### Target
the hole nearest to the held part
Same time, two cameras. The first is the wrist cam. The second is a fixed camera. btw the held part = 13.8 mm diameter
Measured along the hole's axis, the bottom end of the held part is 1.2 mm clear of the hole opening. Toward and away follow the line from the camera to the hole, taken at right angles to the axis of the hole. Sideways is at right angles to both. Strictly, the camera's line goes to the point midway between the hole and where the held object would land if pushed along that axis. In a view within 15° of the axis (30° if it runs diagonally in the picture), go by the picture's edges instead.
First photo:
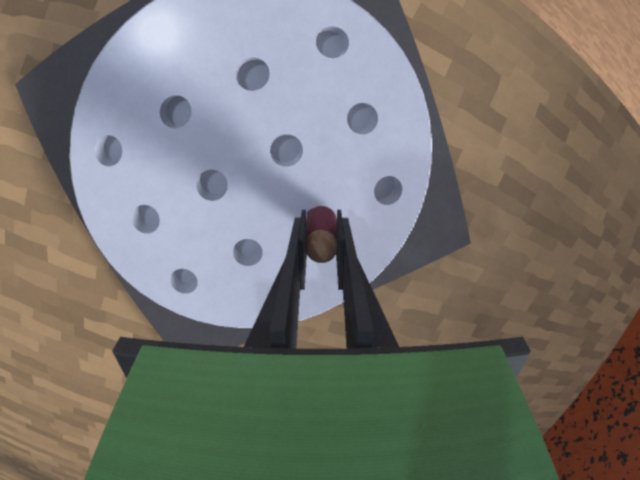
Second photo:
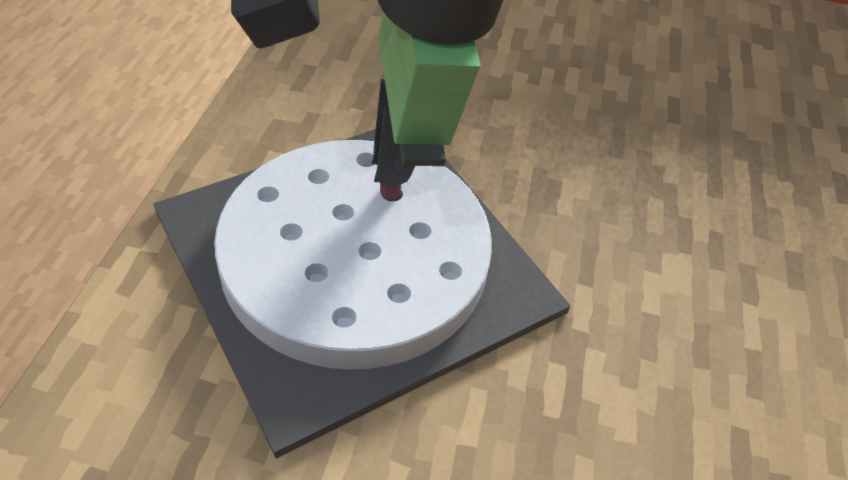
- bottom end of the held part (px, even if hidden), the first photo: [321, 220]
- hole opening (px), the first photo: [317, 221]
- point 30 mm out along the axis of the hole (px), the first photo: [329, 249]
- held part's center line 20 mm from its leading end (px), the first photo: [321, 235]
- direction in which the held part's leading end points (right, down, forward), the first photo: [0.00, -0.34, 0.94]
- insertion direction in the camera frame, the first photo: [-0.16, -0.38, 0.91]
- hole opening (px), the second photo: [392, 193]
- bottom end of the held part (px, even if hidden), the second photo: [390, 191]
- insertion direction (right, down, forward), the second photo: [-0.07, 0.64, 0.77]
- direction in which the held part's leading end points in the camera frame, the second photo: [-0.05, 0.51, 0.86]
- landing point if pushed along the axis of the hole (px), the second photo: [390, 192]
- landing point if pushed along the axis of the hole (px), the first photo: [321, 219]

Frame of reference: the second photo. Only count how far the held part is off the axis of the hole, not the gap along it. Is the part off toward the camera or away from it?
away

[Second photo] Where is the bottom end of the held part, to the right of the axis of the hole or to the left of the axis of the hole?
left

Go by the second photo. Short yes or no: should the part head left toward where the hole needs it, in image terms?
No

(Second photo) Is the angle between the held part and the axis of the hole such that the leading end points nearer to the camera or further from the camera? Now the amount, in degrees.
9° further

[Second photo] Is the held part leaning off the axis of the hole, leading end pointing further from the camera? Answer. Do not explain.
yes

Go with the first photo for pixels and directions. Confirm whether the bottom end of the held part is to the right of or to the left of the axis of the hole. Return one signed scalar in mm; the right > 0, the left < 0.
1.7

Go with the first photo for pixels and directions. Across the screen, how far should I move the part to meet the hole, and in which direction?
1.7 mm to the left
